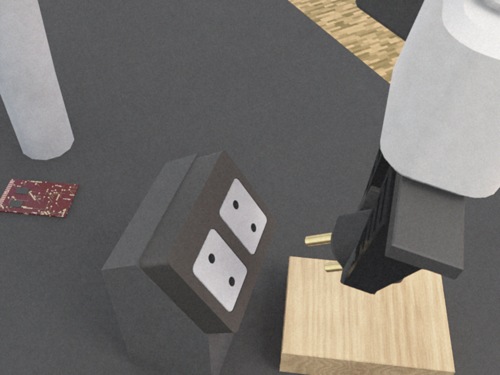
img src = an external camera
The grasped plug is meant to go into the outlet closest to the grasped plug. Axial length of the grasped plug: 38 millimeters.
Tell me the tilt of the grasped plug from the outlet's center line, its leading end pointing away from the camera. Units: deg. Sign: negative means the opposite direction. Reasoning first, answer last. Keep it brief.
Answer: Leading end at (316, 254)
10 mm back along its center line: (336, 252)
If it were straight, that would be at (336, 252)
The difference has a component of 0.1 px towards the camera
At about 1.04 px/mm, that's 0.1 / 1.04 = 0.1 mm
Its tail end leans asin(0.1 / 10) = 1° that way, so its leading end points away from the camera
Answer: 1
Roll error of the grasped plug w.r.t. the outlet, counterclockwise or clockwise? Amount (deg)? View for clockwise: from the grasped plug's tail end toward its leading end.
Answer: 0 degrees
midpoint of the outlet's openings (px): (221, 270)
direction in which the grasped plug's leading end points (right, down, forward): [-0.79, 0.18, 0.58]
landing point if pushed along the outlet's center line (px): (221, 267)
